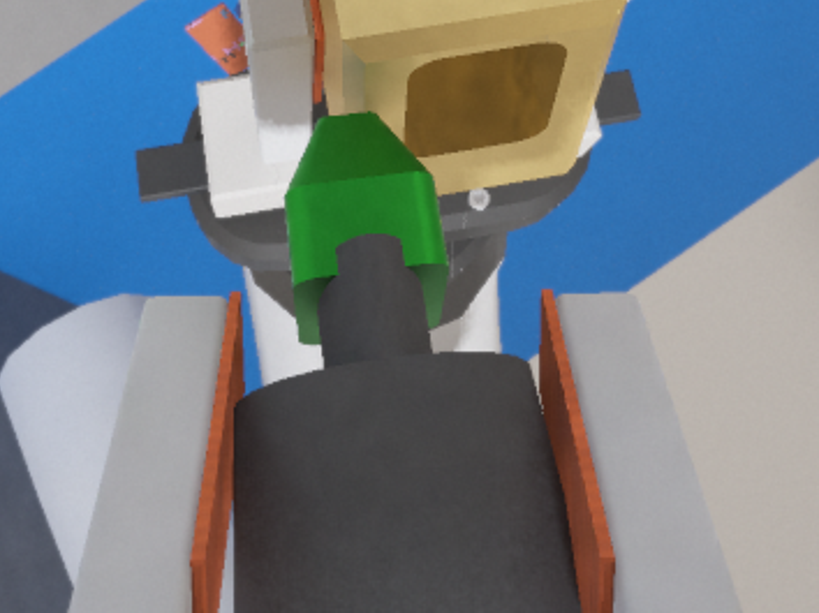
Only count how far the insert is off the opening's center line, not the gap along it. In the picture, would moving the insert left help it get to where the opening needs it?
No

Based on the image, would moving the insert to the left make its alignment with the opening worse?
Yes

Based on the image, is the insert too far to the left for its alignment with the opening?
Yes

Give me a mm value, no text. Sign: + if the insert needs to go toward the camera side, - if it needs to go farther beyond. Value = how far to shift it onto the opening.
-4.0

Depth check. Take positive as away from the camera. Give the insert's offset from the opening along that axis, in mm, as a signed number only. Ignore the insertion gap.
-4.0

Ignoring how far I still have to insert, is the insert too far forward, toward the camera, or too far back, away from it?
It's too far forward.

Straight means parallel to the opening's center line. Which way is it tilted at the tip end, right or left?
right

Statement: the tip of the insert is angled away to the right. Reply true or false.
true
